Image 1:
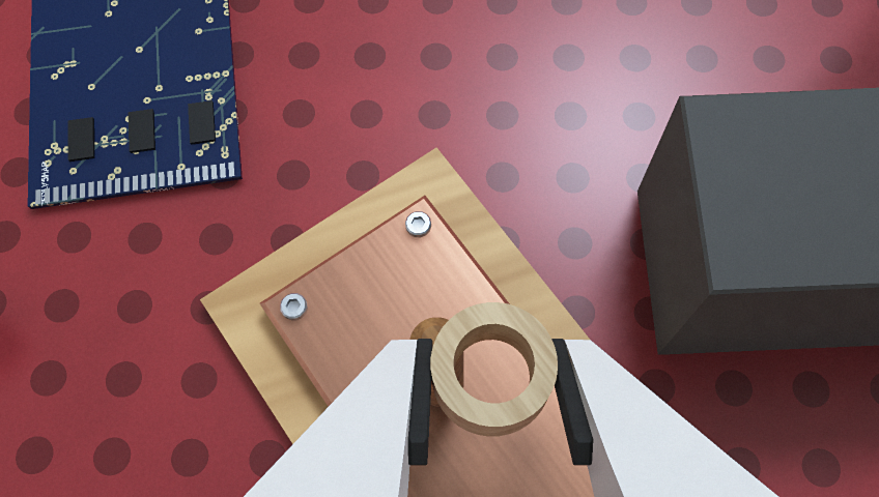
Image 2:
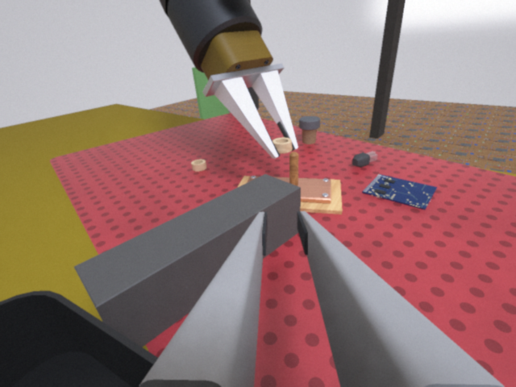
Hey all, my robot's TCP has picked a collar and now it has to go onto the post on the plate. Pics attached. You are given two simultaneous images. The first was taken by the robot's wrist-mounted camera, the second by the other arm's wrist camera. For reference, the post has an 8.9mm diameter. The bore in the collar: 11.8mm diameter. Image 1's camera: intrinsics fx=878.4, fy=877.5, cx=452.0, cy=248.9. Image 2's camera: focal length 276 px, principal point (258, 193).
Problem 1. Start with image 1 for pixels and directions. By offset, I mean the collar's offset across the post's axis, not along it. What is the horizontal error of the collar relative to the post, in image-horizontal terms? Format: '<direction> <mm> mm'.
right 9 mm

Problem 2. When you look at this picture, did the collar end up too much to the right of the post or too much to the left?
right

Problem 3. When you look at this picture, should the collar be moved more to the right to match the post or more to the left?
left

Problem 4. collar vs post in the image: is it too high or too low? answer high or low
low
